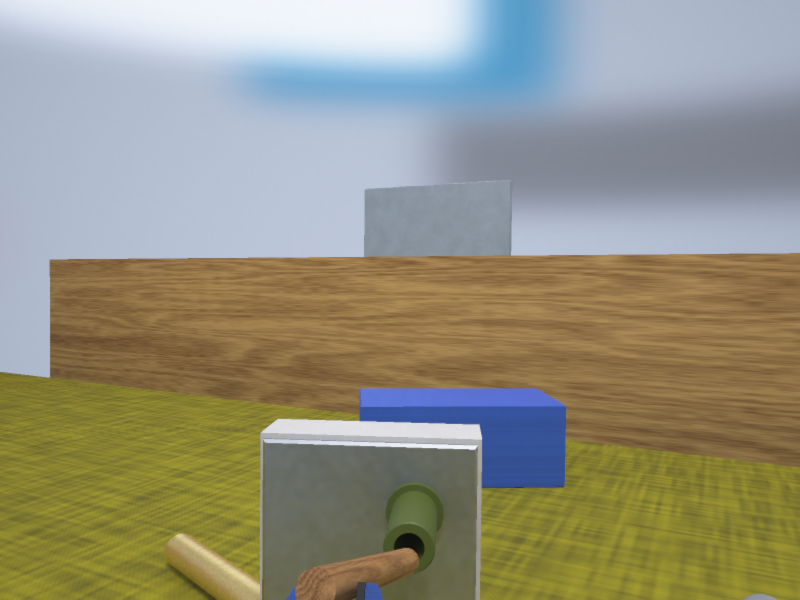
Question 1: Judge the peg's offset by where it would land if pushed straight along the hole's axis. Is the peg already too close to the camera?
Yes

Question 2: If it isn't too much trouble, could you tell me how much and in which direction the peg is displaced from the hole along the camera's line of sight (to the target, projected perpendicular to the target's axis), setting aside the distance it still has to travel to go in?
0.9 mm toward the camera

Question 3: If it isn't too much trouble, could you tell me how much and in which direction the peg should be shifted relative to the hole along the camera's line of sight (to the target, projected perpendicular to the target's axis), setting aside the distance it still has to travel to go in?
0.9 mm away from the camera

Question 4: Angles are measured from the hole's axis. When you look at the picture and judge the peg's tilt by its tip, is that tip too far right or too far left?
The tip is too far right.

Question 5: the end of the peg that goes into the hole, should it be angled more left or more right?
left

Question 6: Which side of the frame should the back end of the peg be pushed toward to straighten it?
Right

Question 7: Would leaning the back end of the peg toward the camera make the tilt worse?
Yes

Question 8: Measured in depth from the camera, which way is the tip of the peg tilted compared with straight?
Away from the camera
